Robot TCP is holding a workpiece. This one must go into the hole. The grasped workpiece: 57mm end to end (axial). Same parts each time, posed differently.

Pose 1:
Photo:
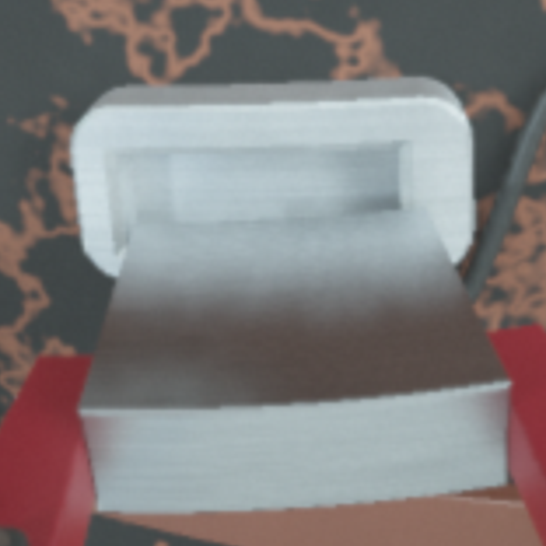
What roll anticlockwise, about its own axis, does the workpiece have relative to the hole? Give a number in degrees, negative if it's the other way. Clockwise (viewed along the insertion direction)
0.0

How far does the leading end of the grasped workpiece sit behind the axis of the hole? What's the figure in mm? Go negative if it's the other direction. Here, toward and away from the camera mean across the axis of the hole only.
3.8

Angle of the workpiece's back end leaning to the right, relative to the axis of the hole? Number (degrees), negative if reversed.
4.5

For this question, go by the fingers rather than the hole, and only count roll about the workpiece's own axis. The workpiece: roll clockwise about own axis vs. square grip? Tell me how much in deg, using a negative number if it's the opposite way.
0.0

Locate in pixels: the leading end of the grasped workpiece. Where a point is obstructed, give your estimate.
(283, 259)

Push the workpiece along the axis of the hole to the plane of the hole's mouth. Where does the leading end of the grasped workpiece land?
(287, 228)

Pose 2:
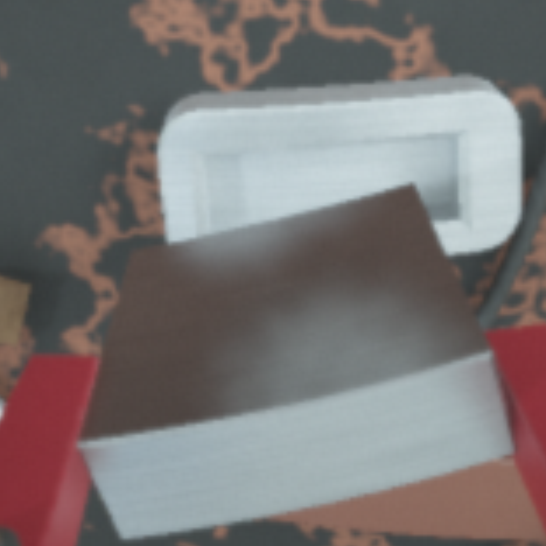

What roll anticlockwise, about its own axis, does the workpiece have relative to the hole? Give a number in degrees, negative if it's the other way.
11.7

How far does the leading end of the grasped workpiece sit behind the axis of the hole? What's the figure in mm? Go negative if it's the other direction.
-1.4

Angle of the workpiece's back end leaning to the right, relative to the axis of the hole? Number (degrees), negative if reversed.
-0.2

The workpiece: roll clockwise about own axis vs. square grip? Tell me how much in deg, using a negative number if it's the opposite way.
-11.7

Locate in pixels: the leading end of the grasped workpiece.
(284, 258)

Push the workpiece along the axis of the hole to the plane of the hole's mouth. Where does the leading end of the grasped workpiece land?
(279, 195)

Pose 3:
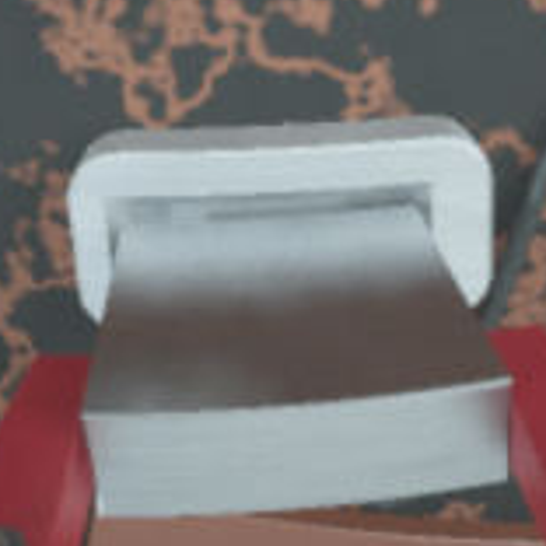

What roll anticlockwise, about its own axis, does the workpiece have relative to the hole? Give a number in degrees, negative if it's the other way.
0.5

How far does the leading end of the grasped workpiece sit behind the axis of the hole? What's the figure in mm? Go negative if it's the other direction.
0.0

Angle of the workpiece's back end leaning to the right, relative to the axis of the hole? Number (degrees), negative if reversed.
2.2

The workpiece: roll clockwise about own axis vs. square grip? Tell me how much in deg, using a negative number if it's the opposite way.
0.0

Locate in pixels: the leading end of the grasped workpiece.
(272, 258)

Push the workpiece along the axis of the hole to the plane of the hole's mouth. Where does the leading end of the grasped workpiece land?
(272, 252)

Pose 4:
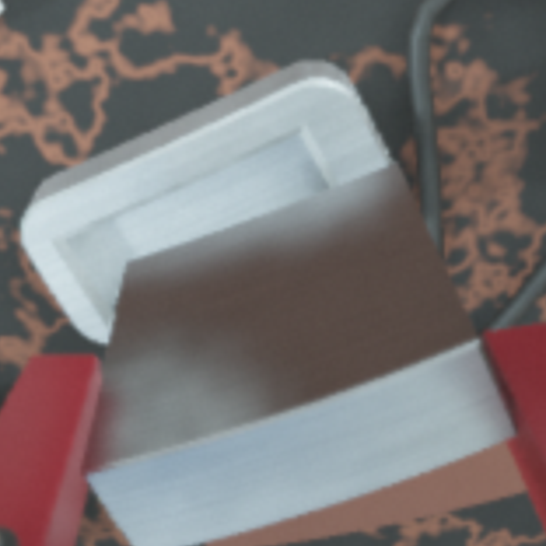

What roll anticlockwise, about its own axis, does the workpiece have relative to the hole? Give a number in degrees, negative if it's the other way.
-5.0

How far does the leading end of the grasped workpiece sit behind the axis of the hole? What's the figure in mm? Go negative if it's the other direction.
-6.8

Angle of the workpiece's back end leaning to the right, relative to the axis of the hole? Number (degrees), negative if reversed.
0.0

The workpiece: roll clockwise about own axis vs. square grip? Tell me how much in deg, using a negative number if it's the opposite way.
-18.7

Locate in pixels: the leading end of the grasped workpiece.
(278, 252)

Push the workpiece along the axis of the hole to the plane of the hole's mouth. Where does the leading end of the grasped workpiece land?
(273, 200)

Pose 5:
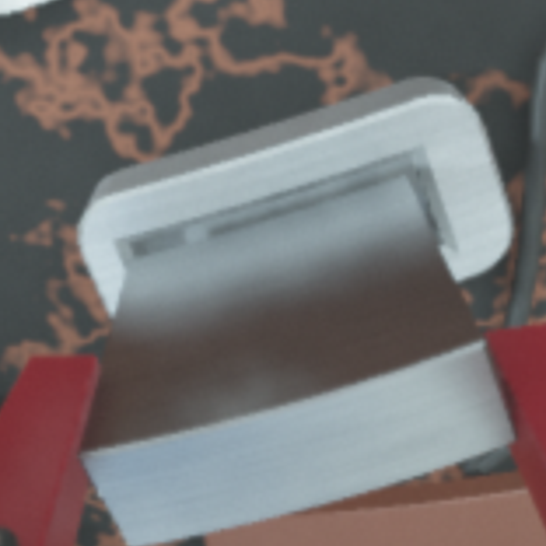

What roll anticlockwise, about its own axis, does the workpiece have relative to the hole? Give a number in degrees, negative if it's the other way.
0.0

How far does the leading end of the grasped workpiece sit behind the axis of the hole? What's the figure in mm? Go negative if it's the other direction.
0.2

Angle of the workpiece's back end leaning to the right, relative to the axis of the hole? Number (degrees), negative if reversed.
0.2

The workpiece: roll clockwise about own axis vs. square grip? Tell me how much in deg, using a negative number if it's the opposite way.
-15.3

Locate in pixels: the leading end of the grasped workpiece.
(281, 259)

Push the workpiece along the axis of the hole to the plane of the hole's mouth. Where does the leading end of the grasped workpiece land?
(280, 254)
